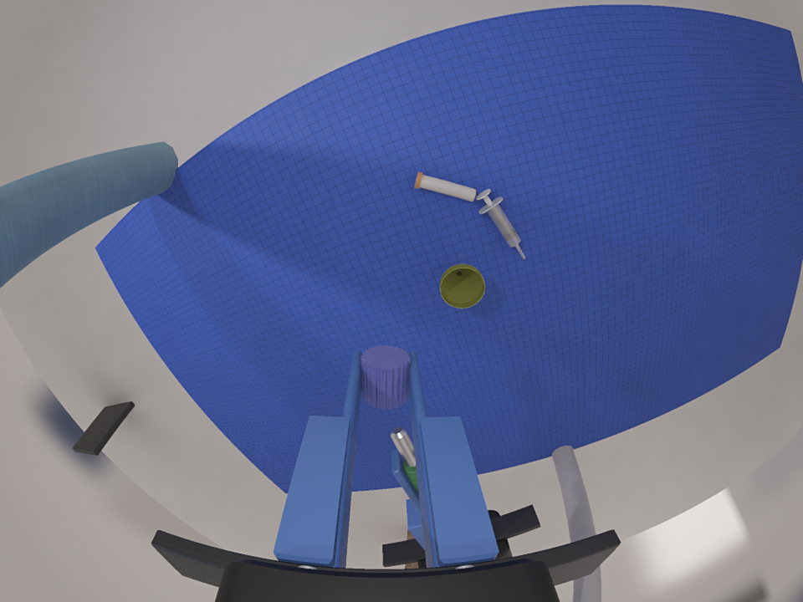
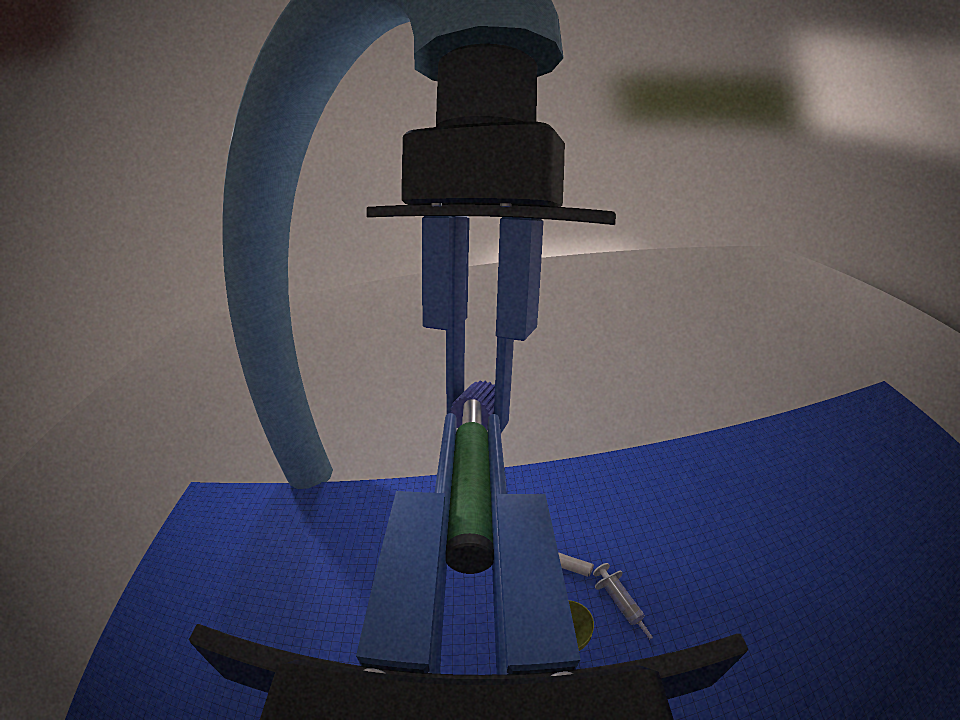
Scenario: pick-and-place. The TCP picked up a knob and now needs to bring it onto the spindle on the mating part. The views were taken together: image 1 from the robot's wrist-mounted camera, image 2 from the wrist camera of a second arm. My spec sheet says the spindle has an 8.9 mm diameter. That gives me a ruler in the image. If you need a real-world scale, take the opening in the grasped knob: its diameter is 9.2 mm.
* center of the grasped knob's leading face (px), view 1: (385, 395)
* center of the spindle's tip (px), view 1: (397, 430)
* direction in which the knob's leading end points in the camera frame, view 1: [-0.03, 0.94, 0.34]
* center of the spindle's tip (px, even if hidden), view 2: (472, 405)
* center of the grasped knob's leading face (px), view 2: (470, 416)
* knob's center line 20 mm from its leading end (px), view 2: (483, 401)
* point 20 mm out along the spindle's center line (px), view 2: (472, 388)
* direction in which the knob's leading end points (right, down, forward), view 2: [-0.36, 0.32, -0.88]
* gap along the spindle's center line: 14 mm
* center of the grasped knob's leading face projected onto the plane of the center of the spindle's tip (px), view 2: (469, 429)
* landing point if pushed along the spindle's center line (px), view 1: (394, 413)

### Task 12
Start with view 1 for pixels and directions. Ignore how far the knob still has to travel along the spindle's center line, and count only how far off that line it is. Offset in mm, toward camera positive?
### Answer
-14 mm

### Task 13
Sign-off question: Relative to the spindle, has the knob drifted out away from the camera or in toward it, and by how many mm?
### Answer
Out away from the camera, 14 mm

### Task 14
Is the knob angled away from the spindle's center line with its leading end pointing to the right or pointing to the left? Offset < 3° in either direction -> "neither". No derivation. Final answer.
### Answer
left

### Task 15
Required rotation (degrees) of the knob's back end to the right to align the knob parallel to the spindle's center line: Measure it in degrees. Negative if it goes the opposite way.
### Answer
-21

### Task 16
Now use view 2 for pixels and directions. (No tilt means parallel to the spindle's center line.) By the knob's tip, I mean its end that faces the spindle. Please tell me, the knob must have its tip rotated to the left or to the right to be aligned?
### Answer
To the right.

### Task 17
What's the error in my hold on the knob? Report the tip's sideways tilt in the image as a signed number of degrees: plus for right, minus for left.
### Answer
-21°
